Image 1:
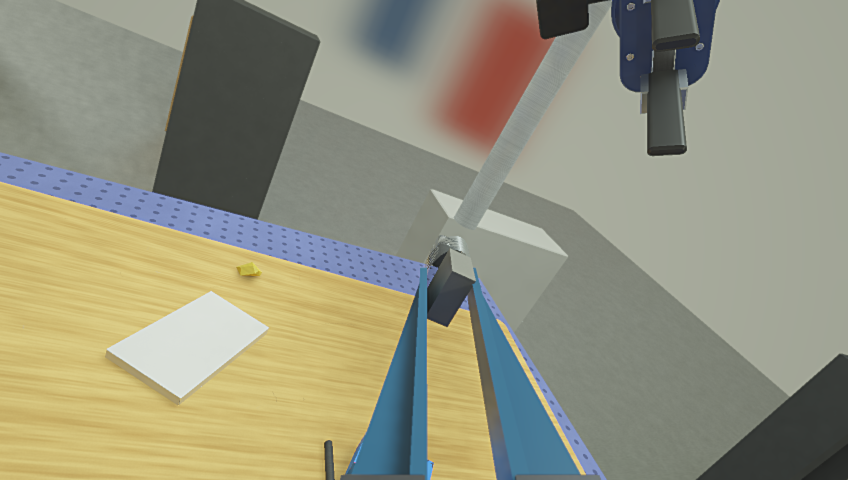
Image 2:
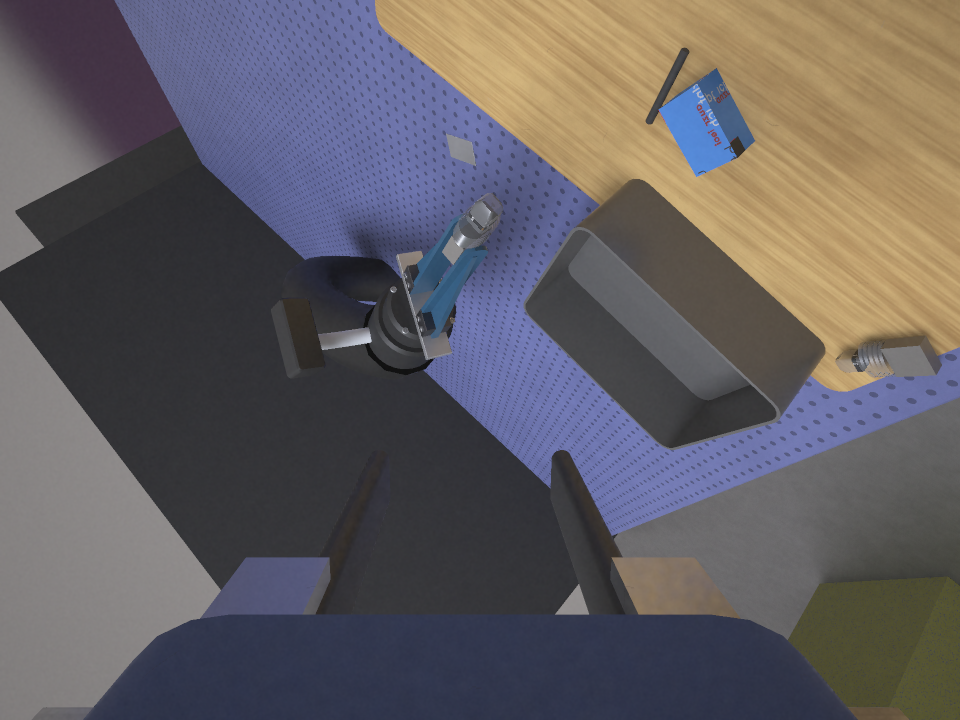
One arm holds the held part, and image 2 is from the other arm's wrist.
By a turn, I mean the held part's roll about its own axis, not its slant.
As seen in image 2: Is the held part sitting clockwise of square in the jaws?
no
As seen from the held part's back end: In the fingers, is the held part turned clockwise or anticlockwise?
clockwise
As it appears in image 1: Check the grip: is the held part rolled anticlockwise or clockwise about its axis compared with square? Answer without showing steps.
clockwise
